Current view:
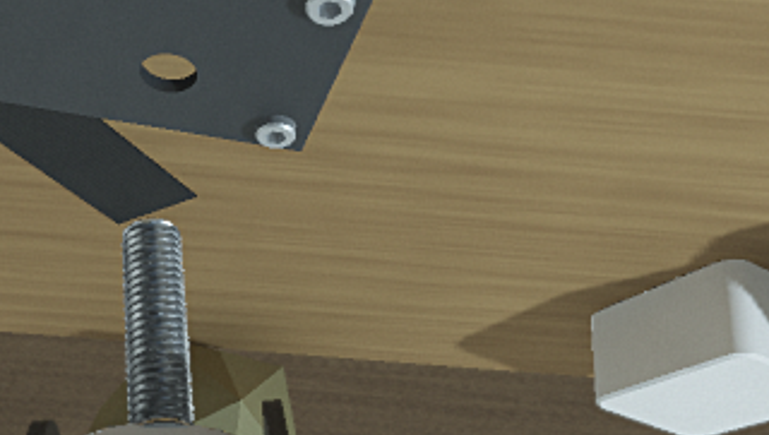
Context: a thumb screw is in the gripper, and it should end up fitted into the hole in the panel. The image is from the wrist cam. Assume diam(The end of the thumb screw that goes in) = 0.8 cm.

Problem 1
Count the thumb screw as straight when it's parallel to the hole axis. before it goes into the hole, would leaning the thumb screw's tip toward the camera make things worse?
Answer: no
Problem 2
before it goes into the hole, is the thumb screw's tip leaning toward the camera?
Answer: no
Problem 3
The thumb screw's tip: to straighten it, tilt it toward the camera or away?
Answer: Toward, by 8.6°.
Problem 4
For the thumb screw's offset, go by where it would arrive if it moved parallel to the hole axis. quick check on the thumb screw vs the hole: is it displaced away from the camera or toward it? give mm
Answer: toward the camera, 2 mm
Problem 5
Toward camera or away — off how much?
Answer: 2 mm toward the camera.
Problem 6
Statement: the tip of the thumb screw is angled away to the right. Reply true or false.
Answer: false
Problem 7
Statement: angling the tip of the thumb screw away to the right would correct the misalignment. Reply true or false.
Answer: true
